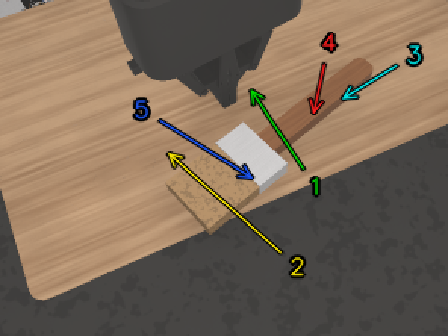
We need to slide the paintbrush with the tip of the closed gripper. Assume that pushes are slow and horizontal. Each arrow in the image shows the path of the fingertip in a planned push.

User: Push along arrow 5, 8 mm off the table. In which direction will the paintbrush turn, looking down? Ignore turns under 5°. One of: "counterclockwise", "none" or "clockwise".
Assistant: counterclockwise
